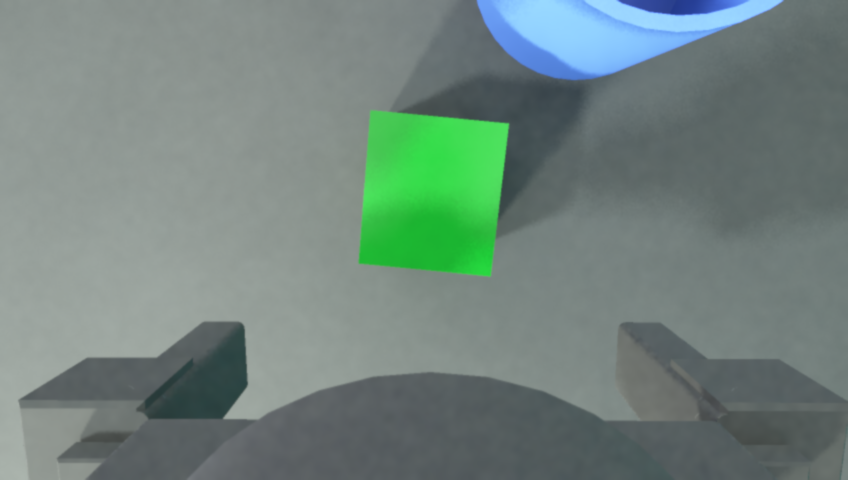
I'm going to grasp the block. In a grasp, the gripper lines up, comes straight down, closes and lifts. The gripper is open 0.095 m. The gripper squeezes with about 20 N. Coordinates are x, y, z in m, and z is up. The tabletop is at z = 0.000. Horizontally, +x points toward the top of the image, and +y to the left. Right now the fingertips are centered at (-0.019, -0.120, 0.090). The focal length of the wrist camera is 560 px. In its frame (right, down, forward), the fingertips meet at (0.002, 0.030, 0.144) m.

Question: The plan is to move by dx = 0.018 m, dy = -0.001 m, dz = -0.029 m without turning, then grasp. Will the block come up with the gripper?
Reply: No.

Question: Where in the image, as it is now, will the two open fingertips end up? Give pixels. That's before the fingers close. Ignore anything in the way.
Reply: (276, 262) and (590, 262)

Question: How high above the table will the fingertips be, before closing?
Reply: 0.061 m

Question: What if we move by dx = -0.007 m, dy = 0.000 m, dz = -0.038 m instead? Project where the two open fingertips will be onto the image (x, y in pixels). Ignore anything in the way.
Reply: (285, 333) and (576, 334)

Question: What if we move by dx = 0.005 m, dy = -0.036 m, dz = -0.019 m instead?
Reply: (391, 314) and (722, 315)

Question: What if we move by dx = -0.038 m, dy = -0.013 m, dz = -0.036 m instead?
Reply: (325, 423) and (613, 424)

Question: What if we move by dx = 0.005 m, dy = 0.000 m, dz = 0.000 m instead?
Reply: (245, 338) and (617, 339)

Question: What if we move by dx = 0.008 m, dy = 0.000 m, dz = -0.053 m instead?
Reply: (294, 278) and (567, 278)

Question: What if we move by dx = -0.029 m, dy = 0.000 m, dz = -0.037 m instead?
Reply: (286, 399) and (573, 400)

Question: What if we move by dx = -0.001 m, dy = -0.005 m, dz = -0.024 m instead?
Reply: (288, 328) and (605, 328)
